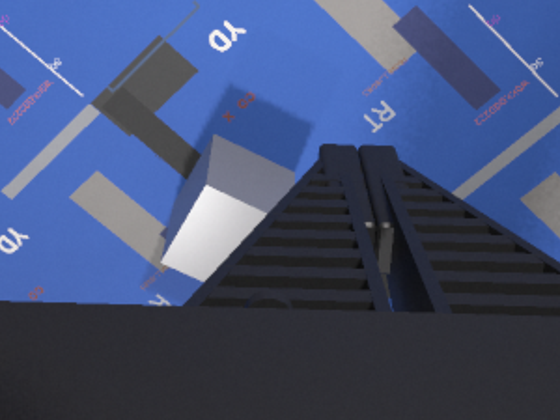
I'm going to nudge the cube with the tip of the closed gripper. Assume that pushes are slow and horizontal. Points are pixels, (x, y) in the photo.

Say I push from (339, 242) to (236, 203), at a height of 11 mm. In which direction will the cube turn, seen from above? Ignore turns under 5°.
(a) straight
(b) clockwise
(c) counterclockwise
a
